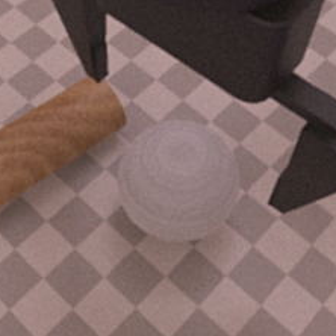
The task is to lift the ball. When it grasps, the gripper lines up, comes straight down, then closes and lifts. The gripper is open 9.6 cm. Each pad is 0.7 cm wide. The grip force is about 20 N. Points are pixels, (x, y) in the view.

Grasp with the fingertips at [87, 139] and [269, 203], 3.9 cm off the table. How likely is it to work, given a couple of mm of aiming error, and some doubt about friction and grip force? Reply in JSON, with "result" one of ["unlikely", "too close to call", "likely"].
{"result": "too close to call"}
